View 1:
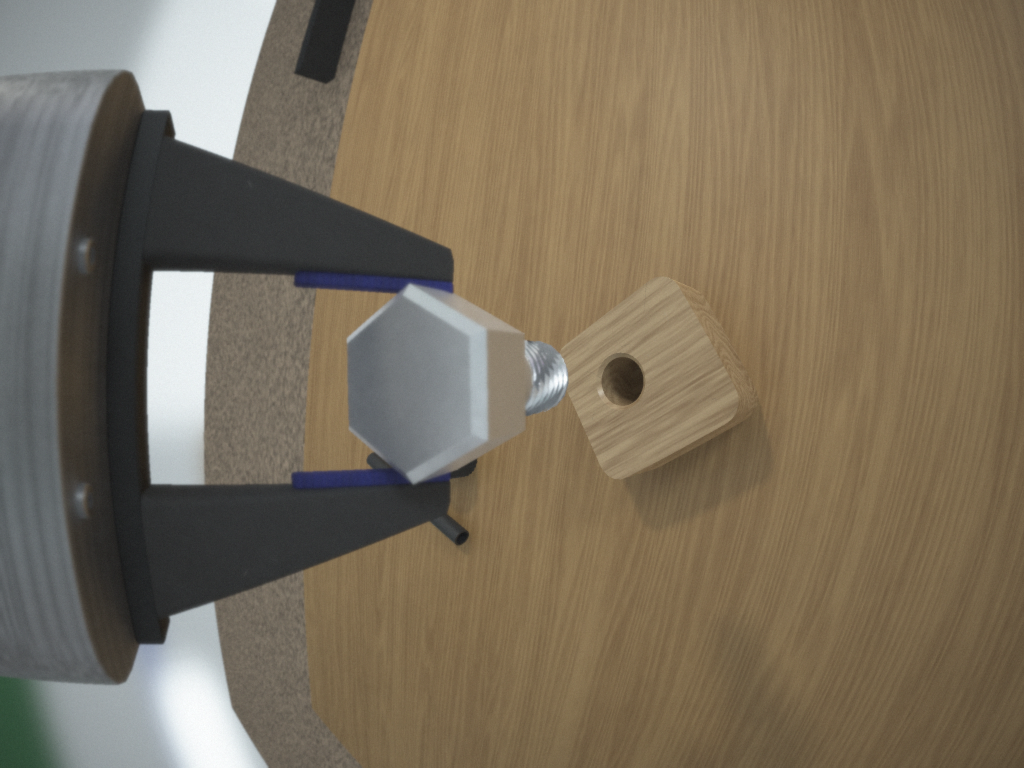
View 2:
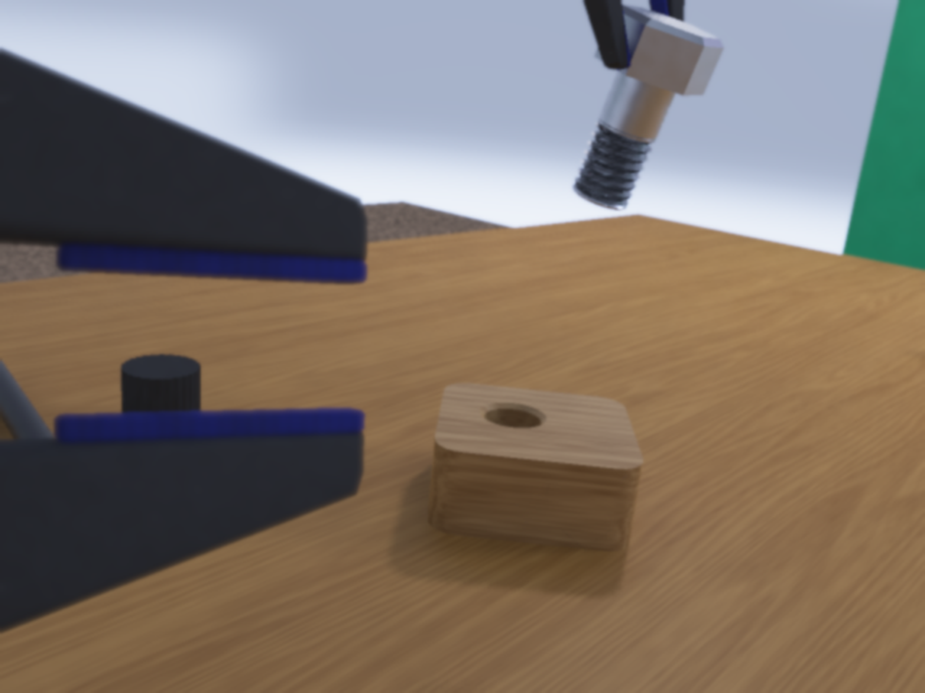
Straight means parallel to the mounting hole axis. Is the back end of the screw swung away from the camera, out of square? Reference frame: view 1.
No

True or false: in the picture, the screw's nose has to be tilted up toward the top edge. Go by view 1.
False

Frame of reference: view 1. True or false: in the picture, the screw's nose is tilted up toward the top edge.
True

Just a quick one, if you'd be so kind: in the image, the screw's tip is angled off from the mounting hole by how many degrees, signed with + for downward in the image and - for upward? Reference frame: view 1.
-1.9°

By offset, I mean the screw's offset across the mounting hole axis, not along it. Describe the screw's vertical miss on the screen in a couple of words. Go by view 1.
Too far up

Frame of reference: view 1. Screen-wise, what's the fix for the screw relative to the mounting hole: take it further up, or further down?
Take it further down on the screen.

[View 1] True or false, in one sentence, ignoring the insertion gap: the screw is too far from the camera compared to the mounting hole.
False, it is not too far from the camera.
